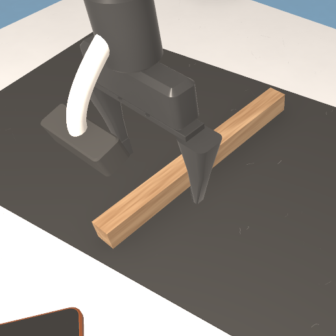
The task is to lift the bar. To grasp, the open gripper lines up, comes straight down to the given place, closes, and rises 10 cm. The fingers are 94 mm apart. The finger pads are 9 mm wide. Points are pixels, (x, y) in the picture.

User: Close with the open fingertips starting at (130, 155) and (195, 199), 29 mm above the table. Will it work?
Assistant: No
